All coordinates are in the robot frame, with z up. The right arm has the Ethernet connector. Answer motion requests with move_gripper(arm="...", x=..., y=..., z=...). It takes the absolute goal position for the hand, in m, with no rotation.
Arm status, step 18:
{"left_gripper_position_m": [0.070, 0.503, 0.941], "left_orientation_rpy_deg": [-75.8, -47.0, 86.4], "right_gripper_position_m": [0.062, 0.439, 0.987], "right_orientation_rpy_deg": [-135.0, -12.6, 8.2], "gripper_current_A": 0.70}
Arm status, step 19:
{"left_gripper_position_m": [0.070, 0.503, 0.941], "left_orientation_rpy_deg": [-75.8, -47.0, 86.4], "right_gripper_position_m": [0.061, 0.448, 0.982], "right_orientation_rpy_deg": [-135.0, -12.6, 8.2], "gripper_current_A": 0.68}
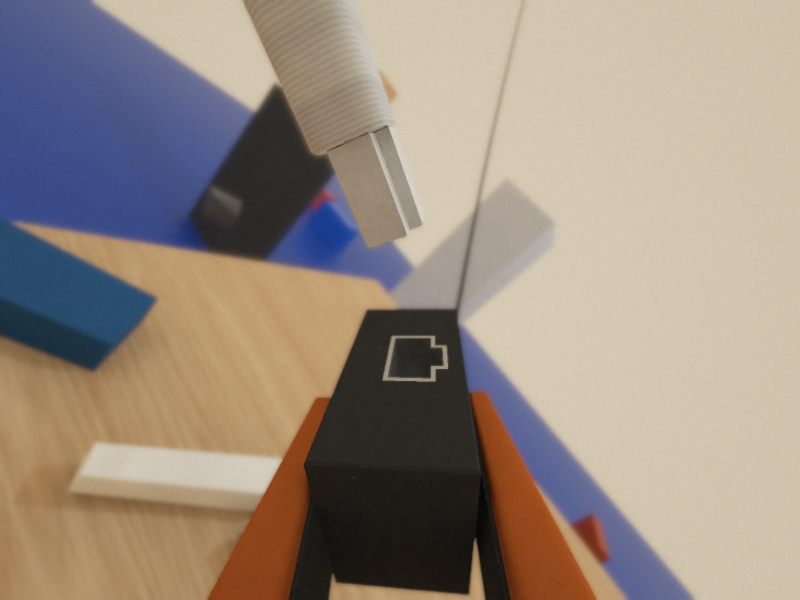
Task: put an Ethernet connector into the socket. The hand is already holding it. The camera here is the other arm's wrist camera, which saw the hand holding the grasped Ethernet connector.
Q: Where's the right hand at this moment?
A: [0.061, 0.448, 0.982]
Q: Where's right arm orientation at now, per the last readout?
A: [-135.0, -12.6, 8.2]
